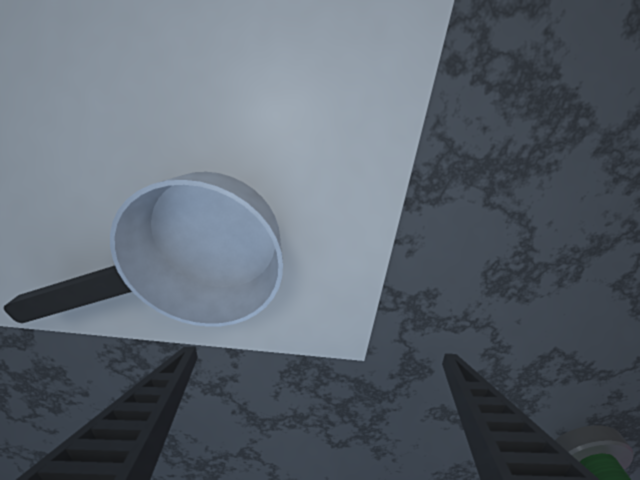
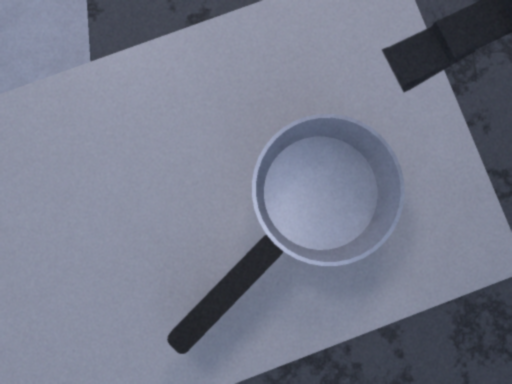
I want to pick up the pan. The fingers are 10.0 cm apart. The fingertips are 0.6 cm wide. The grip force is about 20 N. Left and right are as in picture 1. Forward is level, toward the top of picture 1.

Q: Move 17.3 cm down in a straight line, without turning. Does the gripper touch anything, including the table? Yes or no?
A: Yes
